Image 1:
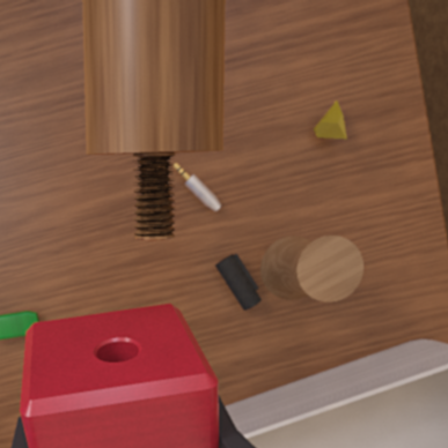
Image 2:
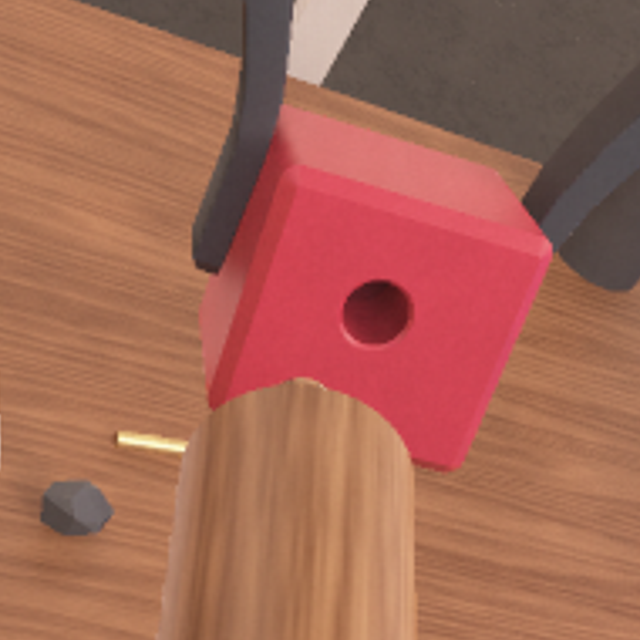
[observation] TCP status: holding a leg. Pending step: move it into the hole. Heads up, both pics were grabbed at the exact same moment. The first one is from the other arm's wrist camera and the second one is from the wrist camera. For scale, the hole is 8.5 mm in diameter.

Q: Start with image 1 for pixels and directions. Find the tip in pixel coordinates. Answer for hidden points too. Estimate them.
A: [154, 237]

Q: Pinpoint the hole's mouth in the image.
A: [117, 349]

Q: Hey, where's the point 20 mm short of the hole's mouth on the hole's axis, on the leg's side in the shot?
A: [106, 253]

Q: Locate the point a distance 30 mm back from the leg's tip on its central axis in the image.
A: [153, 60]

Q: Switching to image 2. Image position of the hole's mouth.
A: [376, 315]

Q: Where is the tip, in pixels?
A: [301, 406]

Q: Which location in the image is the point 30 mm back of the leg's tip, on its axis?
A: [290, 574]

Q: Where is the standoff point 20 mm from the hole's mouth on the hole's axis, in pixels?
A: [402, 382]

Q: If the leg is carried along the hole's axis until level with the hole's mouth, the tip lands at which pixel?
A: [285, 337]

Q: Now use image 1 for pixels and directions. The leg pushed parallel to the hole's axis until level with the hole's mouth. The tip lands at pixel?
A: [160, 328]

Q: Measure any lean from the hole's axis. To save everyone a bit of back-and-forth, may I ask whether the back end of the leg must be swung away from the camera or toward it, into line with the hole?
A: Toward

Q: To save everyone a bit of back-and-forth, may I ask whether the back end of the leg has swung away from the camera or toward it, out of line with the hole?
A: Away

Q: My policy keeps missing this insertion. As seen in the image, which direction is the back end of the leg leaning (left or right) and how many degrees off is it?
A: Right, 4.0 degrees

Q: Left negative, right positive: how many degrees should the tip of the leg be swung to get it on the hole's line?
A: 4.0°

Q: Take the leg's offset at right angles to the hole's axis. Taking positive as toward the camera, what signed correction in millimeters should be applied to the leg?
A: +7.1 mm
